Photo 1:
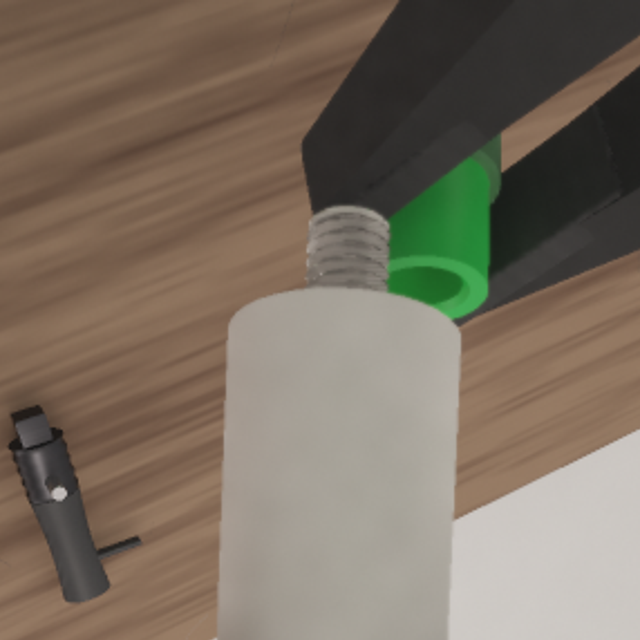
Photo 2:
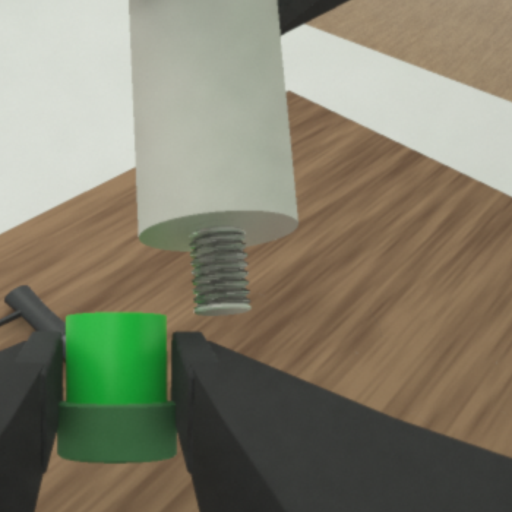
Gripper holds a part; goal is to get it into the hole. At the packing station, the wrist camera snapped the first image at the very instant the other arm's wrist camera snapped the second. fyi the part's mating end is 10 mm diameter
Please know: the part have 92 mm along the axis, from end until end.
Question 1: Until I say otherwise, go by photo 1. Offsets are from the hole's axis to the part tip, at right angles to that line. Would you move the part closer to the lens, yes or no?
No
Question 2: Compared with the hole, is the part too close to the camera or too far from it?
Too close
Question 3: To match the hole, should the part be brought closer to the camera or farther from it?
Farther
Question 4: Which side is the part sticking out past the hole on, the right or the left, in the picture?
left
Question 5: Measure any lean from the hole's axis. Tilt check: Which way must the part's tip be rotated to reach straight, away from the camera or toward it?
The tip must be rotated 4° away from the camera.
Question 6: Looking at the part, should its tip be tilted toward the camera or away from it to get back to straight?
away
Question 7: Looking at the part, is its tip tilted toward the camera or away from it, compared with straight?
toward
